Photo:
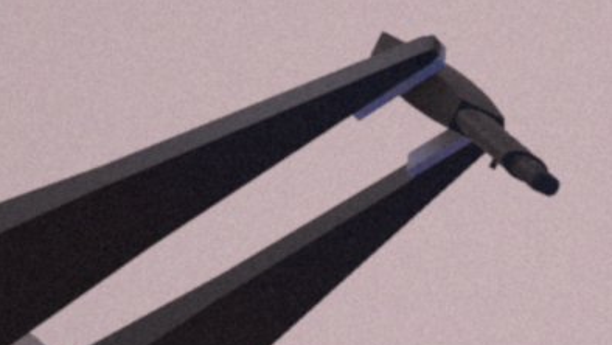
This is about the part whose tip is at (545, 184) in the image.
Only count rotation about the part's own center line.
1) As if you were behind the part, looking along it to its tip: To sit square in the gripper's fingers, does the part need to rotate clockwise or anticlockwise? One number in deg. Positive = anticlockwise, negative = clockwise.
+21
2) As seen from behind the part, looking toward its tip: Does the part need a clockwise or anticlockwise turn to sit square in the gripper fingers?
anticlockwise
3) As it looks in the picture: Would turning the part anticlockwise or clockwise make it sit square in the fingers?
clockwise
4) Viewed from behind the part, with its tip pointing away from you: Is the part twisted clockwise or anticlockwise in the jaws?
clockwise
